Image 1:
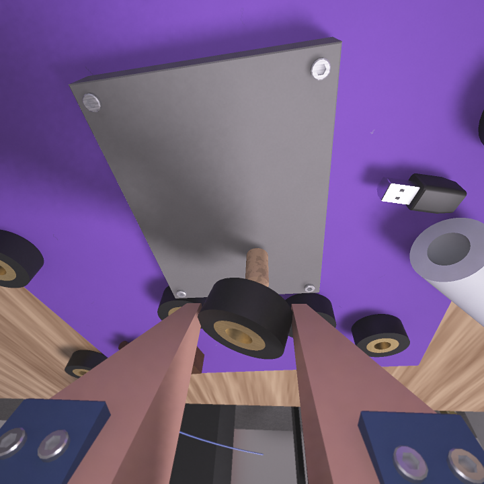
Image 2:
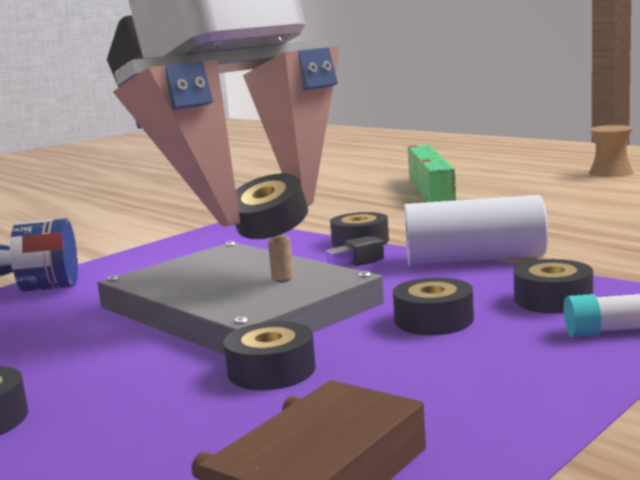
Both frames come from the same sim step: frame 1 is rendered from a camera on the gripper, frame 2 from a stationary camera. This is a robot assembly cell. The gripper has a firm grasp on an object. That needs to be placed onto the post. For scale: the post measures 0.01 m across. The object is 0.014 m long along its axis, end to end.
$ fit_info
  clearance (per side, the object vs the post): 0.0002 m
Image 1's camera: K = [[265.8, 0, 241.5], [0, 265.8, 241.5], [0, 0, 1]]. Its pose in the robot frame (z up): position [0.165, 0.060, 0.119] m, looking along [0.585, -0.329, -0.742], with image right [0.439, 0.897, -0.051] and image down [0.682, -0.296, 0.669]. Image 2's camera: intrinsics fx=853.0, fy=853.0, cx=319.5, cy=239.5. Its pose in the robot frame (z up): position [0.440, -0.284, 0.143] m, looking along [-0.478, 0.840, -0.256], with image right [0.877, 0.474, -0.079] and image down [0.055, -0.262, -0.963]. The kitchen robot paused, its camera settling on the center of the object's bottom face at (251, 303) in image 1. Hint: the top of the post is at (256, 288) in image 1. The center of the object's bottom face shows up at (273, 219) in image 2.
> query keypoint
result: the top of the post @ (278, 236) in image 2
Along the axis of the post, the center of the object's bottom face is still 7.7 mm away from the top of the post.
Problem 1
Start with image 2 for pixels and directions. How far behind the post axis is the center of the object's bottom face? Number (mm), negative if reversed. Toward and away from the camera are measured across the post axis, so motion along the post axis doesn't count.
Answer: -0.7
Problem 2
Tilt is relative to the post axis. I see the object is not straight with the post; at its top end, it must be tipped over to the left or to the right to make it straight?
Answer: It must be tipped to the right.
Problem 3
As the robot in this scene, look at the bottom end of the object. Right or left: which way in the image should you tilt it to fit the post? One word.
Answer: left
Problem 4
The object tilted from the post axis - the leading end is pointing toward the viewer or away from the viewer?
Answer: away
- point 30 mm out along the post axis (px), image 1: (255, 360)
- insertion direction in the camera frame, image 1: [0.05, -0.67, 0.74]
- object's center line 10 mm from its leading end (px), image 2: (266, 200)
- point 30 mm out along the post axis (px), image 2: (272, 169)
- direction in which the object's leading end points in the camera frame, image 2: [0.27, 0.83, 0.49]
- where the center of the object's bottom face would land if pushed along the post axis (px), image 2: (274, 236)
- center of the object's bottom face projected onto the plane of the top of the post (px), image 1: (252, 287)
